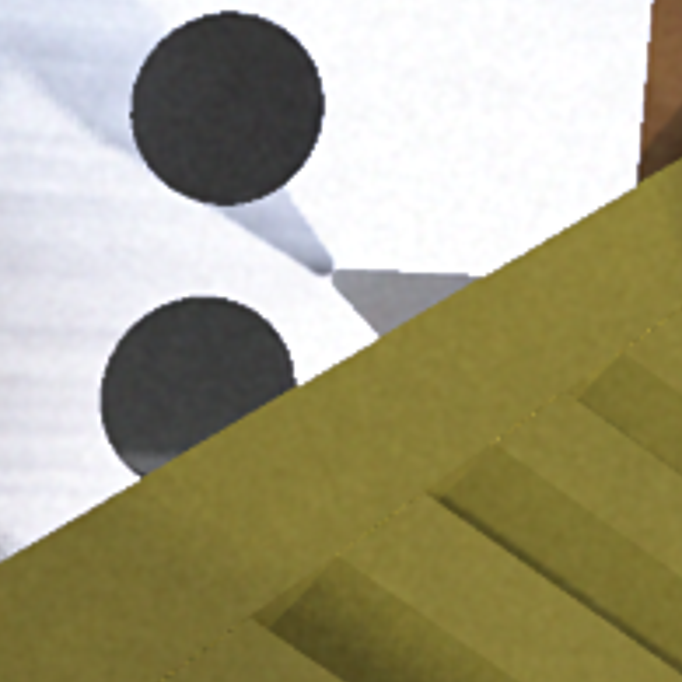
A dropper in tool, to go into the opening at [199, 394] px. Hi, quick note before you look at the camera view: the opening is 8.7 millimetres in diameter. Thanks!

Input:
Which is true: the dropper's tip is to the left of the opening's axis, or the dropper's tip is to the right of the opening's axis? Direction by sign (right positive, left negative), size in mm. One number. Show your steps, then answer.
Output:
Leading end at [343, 280], opening at [199, 394]
Gap along the axis ≈ 1.9 mm
Pushed straight in, it lands at [335, 276]
Its miss has a component of 134.4 px right
Scale that way ≈ 22.52 px/mm
Offset = 134.4 / 22.52 = 6.0 mm
Final answer: 6.0

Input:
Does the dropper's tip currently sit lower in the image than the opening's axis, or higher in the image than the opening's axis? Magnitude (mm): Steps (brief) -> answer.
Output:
Leading end at [343, 280], opening at [199, 394]
Gap along the axis ≈ 1.9 mm
Pushed straight in, it lands at [335, 276]
Its miss has a component of 113.0 px toward the top of the picture
Scale that way ≈ 22.72 px/mm
Offset = 113.0 / 22.72 = 5.0 mm
Final answer: Higher, 5.0 mm
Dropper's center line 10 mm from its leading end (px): [388, 301]
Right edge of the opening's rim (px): [297, 389]
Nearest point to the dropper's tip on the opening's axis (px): [205, 399]
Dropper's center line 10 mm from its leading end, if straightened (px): [388, 301]
